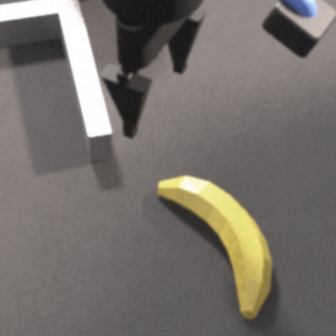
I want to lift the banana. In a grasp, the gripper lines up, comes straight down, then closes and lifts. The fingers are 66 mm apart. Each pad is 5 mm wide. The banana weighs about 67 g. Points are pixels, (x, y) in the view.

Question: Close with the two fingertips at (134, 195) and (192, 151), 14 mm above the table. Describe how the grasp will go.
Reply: The fingers miss it, and close on air.
